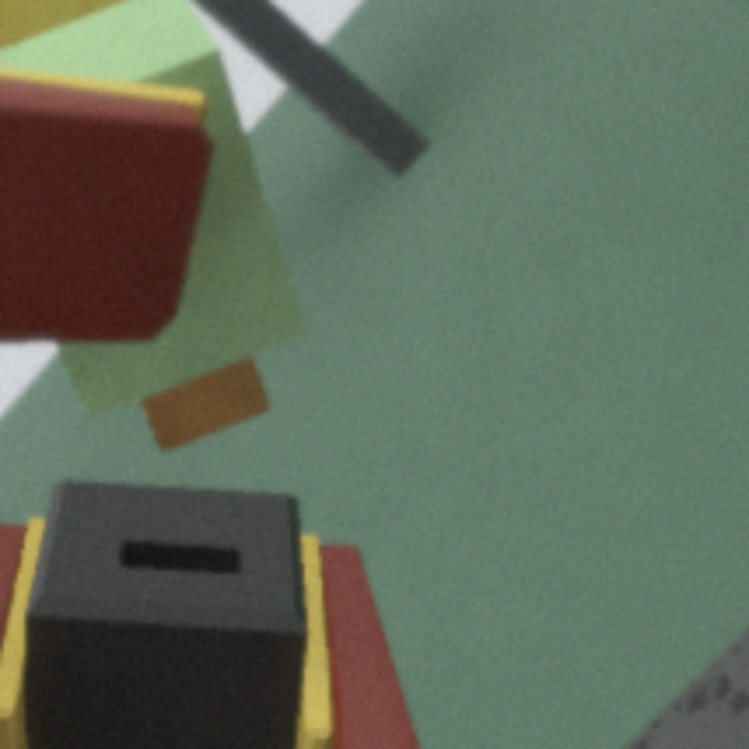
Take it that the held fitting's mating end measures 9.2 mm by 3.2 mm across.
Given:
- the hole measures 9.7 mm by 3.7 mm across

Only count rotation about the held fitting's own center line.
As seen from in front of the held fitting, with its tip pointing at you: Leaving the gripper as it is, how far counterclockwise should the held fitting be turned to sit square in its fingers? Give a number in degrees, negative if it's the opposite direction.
3
